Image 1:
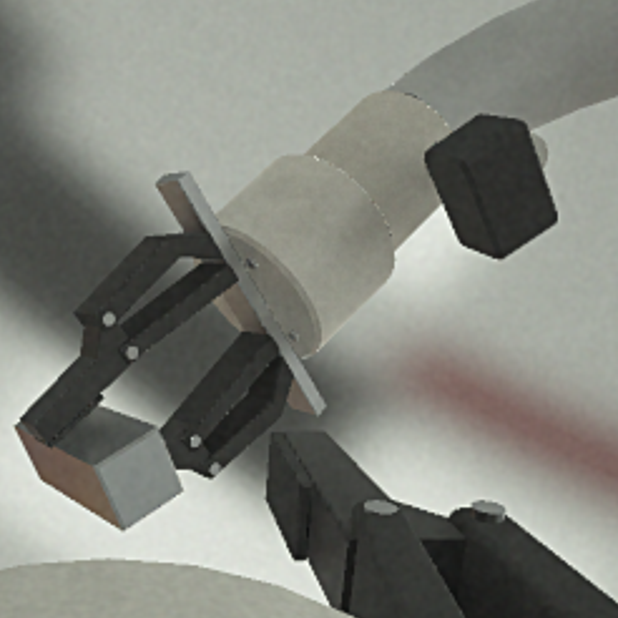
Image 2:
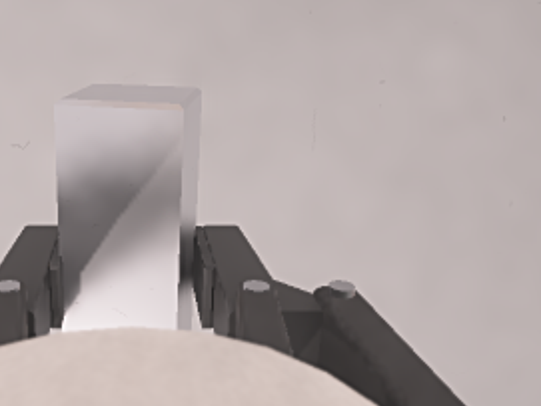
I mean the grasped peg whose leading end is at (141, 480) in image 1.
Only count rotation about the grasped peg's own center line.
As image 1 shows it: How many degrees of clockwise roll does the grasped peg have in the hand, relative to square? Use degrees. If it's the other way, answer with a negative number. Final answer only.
13
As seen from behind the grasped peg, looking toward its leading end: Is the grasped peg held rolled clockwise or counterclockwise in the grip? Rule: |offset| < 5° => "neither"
counterclockwise
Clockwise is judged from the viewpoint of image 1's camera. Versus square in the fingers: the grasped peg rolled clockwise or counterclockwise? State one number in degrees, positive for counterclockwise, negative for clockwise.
-13
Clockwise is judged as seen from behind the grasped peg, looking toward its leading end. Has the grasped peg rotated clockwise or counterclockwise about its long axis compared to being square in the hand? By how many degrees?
13° counterclockwise
